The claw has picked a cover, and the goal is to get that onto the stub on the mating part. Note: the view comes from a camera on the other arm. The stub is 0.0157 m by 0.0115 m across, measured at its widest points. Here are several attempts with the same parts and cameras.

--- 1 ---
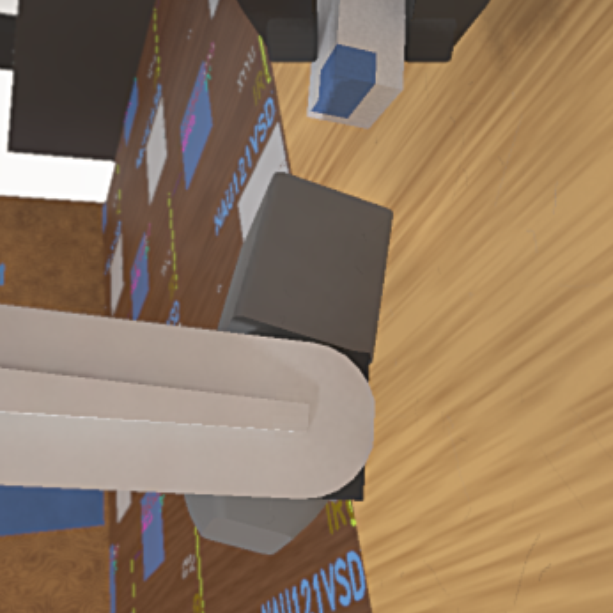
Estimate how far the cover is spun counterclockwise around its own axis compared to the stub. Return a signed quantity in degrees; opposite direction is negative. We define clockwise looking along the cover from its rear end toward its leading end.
1.3
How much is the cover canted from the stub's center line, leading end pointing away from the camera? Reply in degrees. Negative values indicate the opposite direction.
19.1
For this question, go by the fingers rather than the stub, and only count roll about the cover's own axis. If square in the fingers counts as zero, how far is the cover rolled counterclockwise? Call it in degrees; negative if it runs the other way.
3.0
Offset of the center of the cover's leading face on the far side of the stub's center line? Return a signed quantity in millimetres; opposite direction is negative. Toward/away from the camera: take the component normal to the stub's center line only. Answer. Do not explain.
-2

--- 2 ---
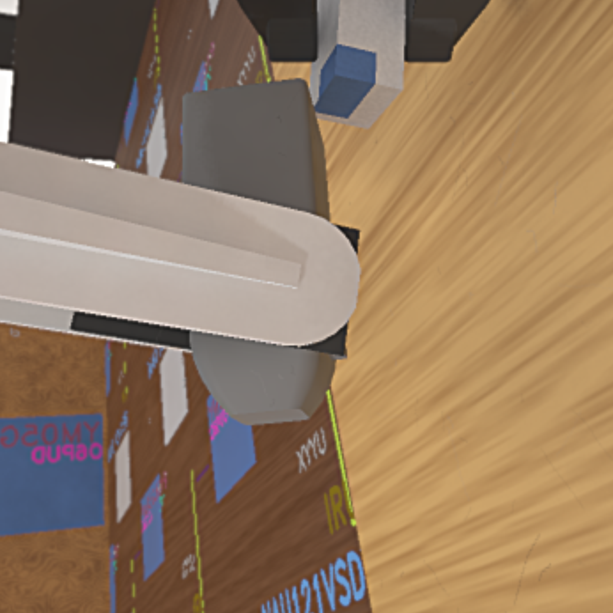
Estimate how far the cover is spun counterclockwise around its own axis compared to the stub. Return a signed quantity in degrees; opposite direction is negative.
24.6
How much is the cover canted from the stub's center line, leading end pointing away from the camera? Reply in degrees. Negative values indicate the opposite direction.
4.7
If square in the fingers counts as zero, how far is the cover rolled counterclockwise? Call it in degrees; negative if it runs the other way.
23.7
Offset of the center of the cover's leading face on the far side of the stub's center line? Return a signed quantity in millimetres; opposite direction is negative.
-4

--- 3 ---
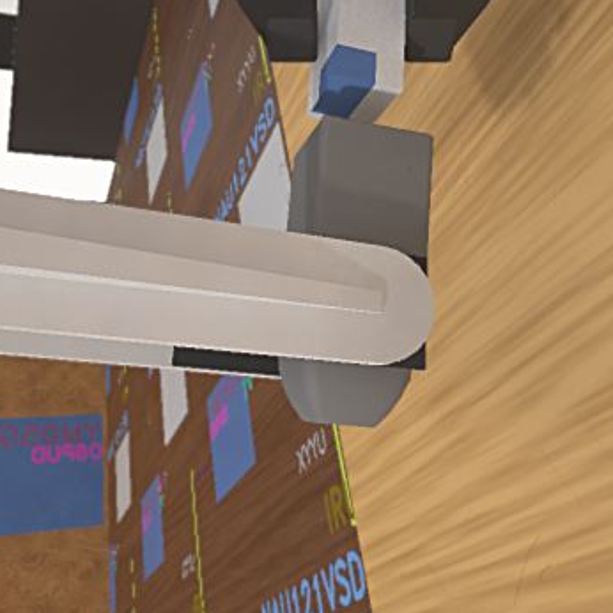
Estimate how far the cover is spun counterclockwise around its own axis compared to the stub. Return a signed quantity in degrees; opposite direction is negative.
2.4
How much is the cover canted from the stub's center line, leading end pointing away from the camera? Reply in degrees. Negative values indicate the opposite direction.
-4.8
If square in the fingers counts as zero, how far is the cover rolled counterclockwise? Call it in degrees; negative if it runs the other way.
0.0
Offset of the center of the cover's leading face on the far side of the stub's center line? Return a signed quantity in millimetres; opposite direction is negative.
4

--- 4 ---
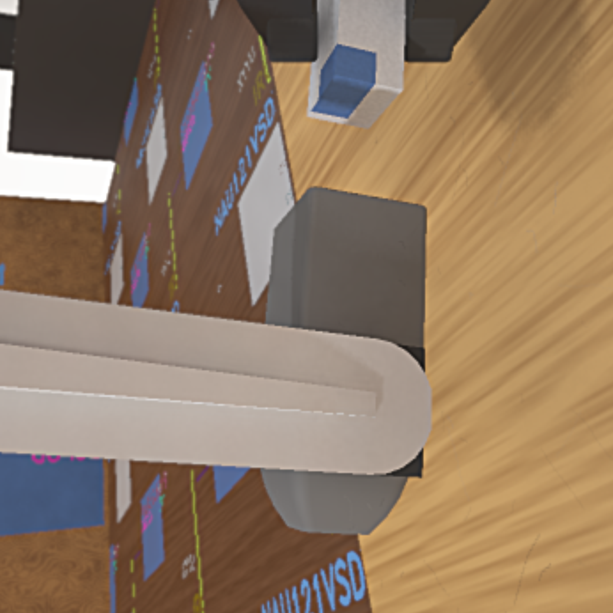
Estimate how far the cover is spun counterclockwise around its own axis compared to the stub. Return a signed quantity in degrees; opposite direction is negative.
0.0
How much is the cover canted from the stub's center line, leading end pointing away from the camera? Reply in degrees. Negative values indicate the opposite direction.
0.0
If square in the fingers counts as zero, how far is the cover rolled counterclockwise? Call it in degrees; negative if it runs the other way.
0.0
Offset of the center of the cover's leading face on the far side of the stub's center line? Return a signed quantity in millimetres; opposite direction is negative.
0

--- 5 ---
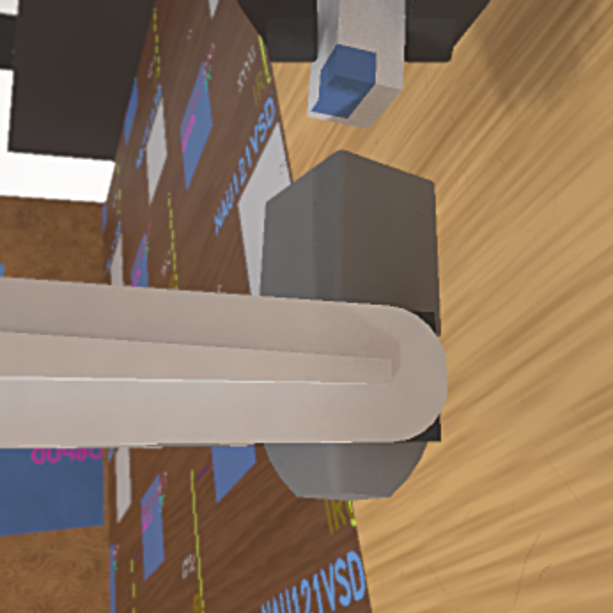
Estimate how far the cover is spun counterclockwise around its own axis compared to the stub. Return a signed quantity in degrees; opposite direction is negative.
-15.4
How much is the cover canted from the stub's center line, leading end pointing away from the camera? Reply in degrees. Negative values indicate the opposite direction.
5.6
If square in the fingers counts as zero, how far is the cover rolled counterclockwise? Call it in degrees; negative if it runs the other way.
-13.3
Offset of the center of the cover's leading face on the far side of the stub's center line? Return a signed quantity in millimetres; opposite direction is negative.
0

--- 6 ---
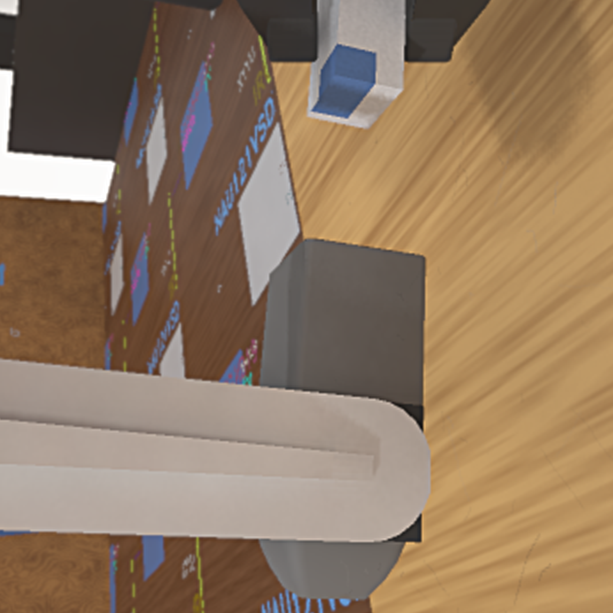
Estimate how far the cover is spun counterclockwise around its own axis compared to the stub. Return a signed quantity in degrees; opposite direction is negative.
0.0
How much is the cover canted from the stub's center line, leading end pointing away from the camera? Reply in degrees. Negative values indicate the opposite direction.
0.0
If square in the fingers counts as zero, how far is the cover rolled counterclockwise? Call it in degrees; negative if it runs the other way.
0.0
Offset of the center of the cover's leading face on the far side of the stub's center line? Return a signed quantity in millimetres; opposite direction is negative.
0

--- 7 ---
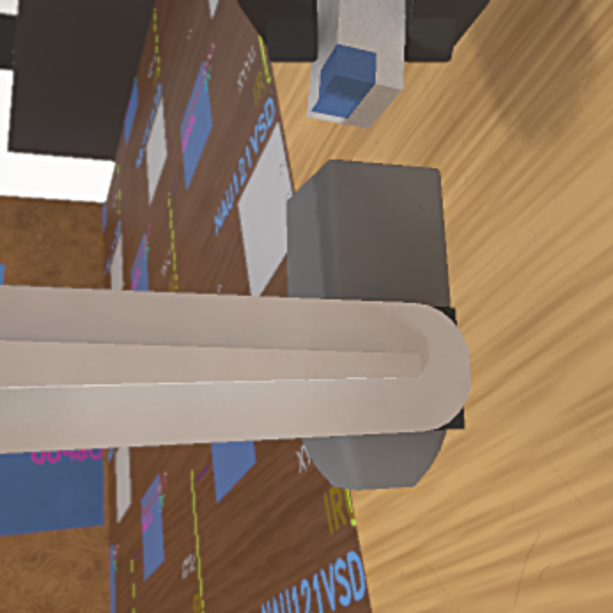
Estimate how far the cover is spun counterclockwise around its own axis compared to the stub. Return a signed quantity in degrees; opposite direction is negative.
-1.9
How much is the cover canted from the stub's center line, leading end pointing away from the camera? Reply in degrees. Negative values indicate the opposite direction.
-3.8
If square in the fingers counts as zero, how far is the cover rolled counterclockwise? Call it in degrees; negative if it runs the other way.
3.5
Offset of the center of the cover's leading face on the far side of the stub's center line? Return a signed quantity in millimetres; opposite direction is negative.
0

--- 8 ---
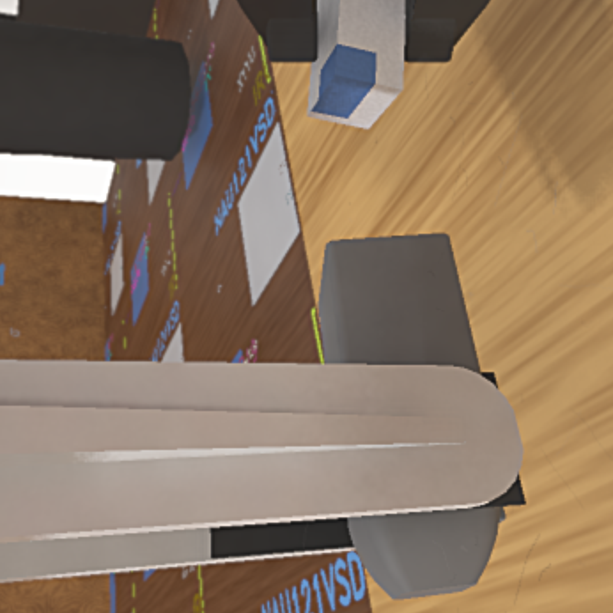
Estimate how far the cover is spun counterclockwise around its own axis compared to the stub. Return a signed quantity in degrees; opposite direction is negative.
13.6
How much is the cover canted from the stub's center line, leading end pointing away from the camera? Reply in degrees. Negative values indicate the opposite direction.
12.3
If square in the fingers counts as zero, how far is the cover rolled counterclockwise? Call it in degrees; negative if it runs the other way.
13.6
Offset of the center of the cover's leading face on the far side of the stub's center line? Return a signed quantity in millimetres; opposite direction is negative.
3
